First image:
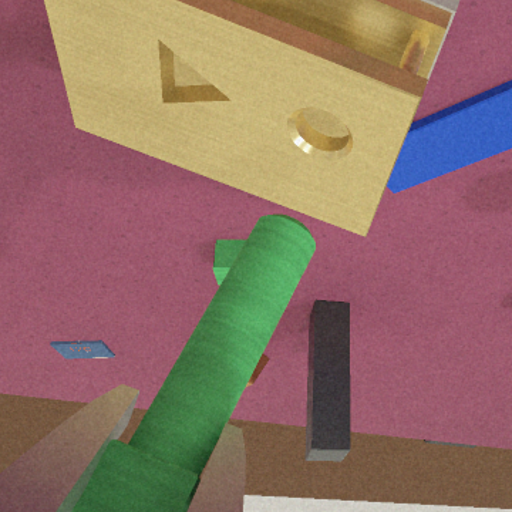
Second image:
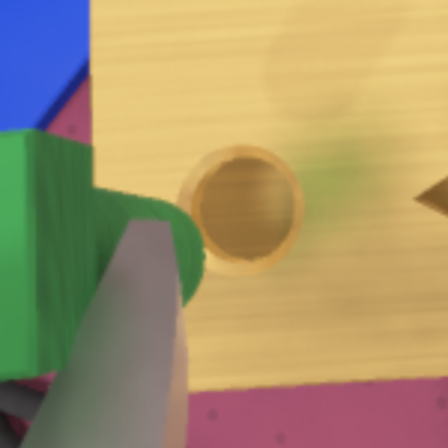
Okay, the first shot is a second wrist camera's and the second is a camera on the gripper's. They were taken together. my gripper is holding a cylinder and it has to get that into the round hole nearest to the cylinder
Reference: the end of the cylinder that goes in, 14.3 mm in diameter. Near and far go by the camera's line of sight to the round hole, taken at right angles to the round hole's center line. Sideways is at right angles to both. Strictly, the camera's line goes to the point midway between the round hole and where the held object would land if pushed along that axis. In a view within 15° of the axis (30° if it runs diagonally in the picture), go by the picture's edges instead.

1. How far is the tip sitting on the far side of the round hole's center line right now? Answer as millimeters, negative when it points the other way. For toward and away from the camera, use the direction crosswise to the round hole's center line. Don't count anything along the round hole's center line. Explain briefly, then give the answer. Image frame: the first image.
The first image: tip at [290, 228], round hole at [320, 134]
The second image: tip at [146, 261], round hole at [239, 210]
Let g be the gap along the axis, d the offset away from the first image's camera, and s the offset to the right in the first image
s ≈ 3.1 mm
In the first image it looks 21.9 mm out along the axis: 0.75 g + 0.67 d - 0.01 s = 21.9
In the second image it looks 2.6 mm across the axis (down is positive): -0.94 d - 0.34 s = 2.6
Solving: g = 32.7 mm, d = -3.9 mm
=> -3.9
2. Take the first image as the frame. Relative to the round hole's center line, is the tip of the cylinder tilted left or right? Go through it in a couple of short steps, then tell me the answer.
Tip at [290, 228]
50 mm back along its center line: [177, 435]
If it were straight, that would be at [195, 437]
The difference has a component of 16.4 px left
At about 5.49 px/mm, that's 16.4 / 5.49 = 3.0 mm
Its back end leans asin(3.0 / 50) = 3° that way, so its tip points right
=> Right
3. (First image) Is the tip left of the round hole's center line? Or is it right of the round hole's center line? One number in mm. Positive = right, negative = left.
3.1
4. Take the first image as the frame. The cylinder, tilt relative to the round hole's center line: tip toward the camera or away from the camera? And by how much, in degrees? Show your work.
If it were straight, the cylinder would be seen about 57° from end-on
It's seen about 63° from end-on
Its back end leans 63 - 57 = 6° away from the camera, so its tip points toward the camera
=> Toward, 6 degrees
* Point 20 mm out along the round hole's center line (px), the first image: [293, 190]
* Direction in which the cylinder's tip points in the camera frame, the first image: [0.34, -0.80, 0.49]
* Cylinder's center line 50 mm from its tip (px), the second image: [13, 262]
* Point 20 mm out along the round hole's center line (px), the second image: [203, 220]
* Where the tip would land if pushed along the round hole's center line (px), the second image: [215, 237]
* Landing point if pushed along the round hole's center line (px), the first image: [335, 130]
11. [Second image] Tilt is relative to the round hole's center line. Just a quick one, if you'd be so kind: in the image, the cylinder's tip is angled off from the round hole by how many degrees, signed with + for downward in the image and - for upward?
+6°
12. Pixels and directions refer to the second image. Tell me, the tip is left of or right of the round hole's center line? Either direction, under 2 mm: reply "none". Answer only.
Left
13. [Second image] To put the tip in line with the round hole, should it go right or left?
Right
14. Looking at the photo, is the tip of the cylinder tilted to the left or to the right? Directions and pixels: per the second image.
To the left.
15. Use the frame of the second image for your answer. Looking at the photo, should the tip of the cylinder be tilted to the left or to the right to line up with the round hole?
To the right.
